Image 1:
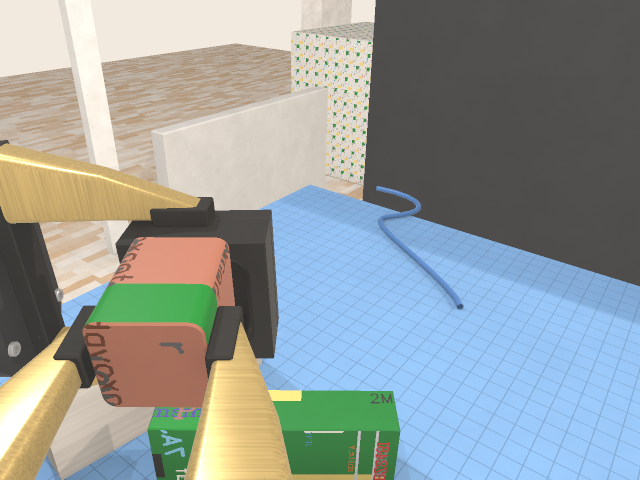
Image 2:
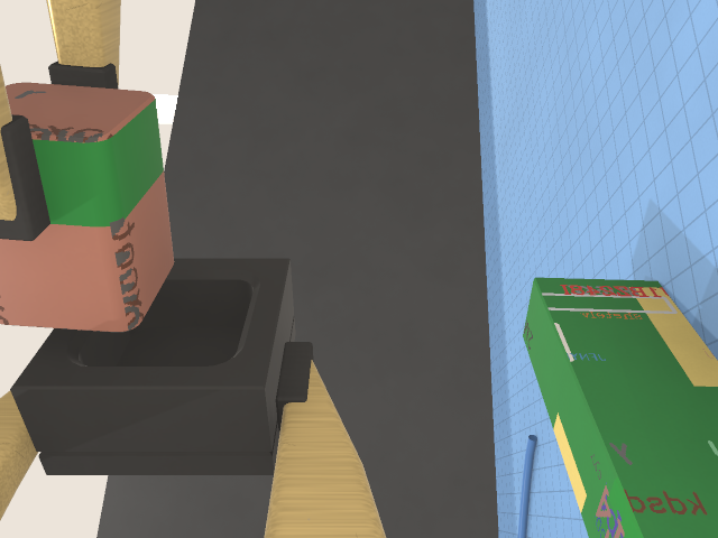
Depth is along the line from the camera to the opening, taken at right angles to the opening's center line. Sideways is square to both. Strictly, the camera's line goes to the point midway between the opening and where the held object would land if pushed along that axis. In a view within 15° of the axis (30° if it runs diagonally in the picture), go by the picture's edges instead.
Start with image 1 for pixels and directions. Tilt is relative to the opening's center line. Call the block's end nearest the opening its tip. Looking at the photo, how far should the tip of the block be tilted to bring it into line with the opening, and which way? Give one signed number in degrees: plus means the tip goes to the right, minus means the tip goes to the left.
1.6°

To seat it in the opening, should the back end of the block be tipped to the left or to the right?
left

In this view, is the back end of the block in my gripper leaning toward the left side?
No

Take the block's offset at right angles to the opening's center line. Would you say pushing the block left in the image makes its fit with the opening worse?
Yes

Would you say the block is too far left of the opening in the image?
Yes

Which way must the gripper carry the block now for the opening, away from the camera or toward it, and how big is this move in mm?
Away from the camera, 13 mm.

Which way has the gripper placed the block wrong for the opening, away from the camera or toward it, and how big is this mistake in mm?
Toward the camera, 13 mm.

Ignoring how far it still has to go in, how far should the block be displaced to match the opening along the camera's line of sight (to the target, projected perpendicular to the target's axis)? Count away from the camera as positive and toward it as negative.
+13 mm

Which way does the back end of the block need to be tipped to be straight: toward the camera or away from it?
The back end needs to be tipped toward the camera.

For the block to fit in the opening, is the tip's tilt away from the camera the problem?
No

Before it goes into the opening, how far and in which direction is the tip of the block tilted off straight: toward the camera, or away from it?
3.6° toward the camera
